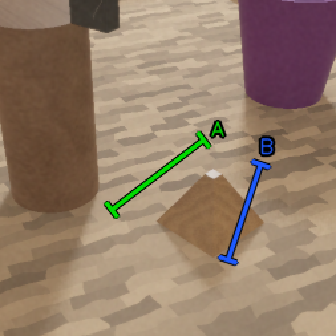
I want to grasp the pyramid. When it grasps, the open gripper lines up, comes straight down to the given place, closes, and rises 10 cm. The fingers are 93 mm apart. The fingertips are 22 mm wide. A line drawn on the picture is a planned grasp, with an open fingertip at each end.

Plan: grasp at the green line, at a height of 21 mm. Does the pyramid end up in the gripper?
No.
